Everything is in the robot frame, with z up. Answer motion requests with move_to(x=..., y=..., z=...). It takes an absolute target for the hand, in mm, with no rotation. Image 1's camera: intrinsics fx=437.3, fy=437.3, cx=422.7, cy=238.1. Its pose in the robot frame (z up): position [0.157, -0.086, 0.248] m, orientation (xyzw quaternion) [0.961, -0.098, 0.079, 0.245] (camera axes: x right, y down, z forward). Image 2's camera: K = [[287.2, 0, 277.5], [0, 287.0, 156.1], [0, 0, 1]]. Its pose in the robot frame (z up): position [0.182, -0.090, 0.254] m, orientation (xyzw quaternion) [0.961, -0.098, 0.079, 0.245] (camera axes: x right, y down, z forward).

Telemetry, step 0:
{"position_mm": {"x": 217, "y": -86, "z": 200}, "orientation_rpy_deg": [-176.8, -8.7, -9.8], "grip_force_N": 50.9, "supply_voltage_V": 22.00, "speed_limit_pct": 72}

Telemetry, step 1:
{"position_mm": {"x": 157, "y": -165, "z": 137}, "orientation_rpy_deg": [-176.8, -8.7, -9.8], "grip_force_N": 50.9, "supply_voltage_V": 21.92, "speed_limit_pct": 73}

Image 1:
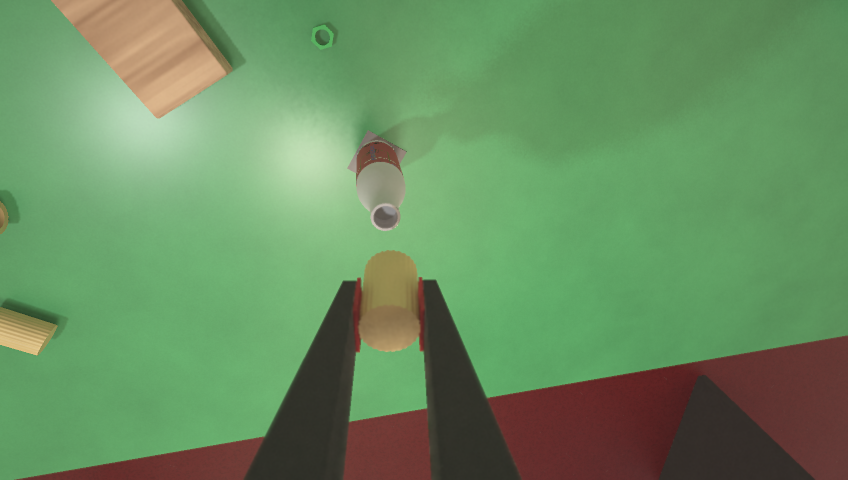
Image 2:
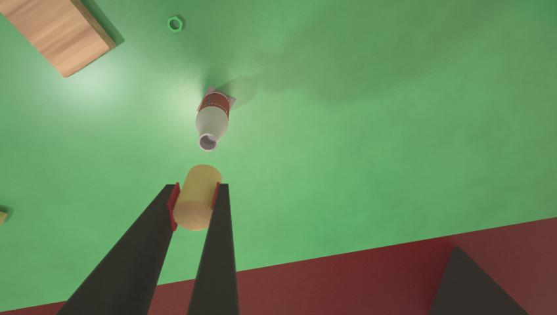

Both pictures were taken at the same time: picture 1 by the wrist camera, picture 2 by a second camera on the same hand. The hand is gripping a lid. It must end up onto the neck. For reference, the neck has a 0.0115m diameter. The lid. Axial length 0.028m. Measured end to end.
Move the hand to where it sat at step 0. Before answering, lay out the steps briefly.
Now at {"x": 157, "y": -165, "z": 137}
Move by {"x": 60, "y": 79, "z": 63}
x: 157 + 60 = 217
y: -165 + 79 = -86
z: 137 + 63 = 200
So: move_to(x=217, y=-86, z=200)

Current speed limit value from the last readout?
73%

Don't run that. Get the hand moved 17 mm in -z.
move_to(x=157, y=-165, z=120)
